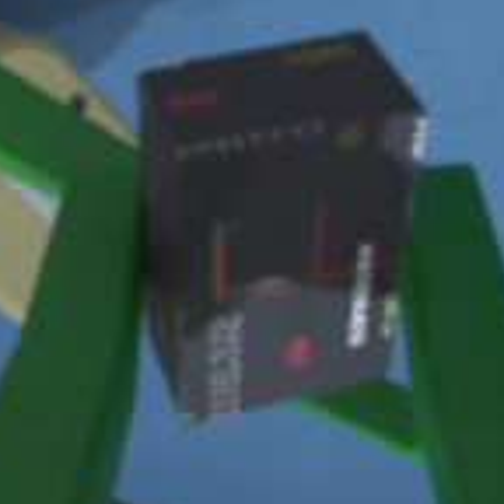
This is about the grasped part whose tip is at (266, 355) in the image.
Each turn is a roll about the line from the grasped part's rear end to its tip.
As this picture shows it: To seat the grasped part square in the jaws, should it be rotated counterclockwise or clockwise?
clockwise
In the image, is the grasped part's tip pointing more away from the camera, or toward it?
away
